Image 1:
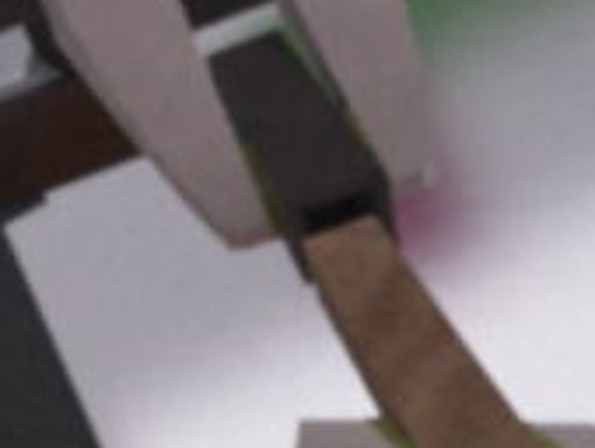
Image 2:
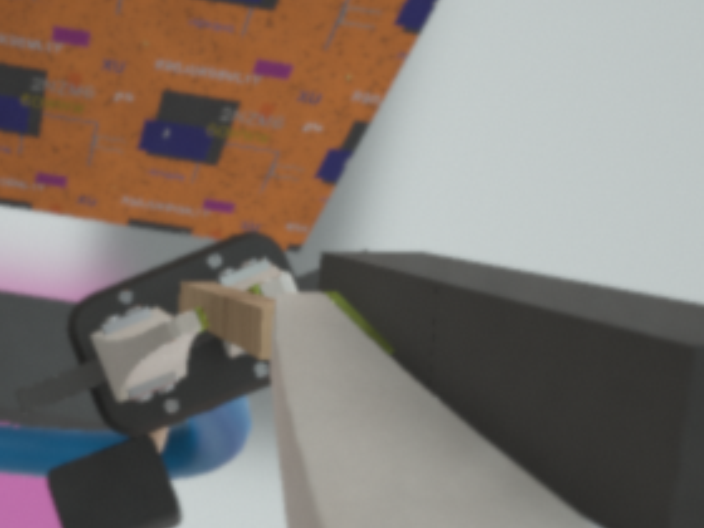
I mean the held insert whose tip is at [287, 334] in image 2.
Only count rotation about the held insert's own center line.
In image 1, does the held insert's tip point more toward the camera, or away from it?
Away

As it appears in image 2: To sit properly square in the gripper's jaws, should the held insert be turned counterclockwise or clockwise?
Counterclockwise

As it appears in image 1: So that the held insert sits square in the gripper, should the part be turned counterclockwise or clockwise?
Clockwise

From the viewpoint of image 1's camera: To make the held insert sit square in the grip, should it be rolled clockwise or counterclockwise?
Clockwise

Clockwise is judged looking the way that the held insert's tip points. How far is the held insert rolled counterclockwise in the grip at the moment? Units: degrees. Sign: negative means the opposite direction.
+23
